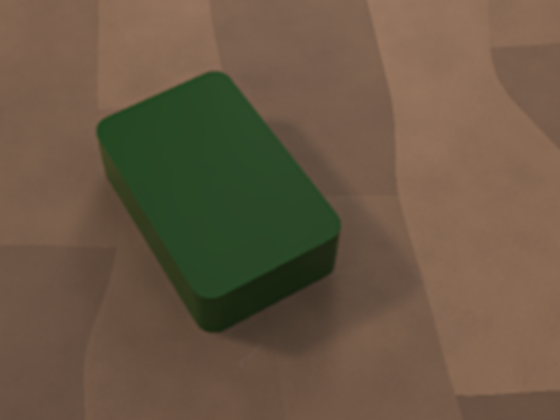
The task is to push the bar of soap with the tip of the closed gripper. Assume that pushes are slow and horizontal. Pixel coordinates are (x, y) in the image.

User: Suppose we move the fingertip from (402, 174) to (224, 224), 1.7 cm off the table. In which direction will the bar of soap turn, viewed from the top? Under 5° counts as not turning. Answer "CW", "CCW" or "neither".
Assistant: CW

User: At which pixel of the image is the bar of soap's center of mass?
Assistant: (213, 194)

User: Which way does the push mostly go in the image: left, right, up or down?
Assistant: left
